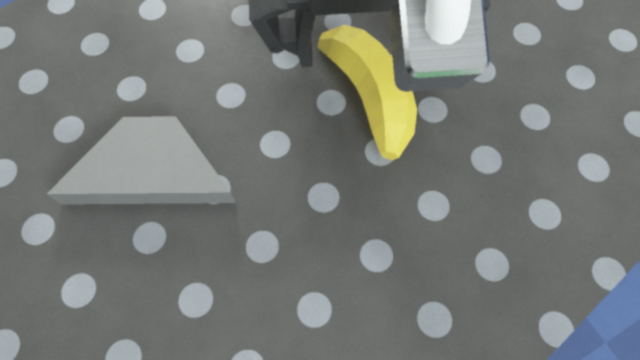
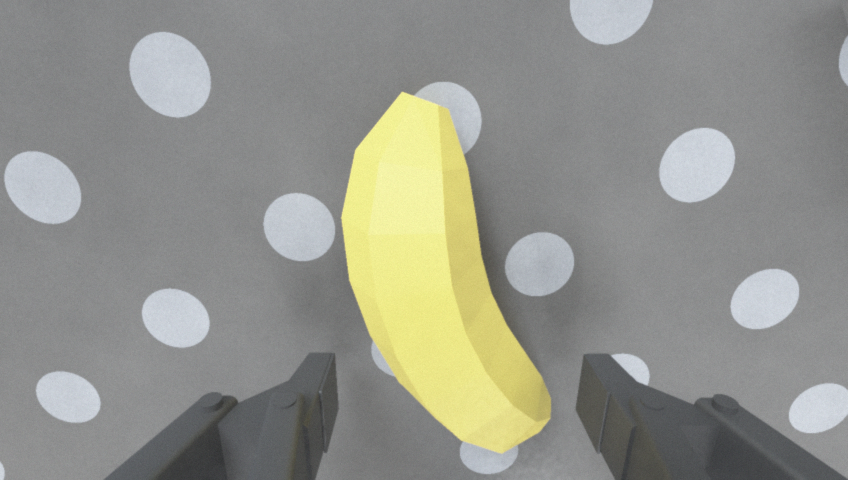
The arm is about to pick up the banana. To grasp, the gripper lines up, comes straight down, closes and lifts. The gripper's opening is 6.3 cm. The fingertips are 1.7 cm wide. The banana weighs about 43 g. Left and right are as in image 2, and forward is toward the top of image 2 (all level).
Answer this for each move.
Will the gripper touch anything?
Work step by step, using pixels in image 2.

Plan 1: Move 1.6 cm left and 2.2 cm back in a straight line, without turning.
Path of the gripper's tip: [458, 381] to [398, 447]
Height above the table: 1.1 cm to 1.1 cm
After 1.2 cm, a finger hits the banana at [548, 418].
Answer: Yes
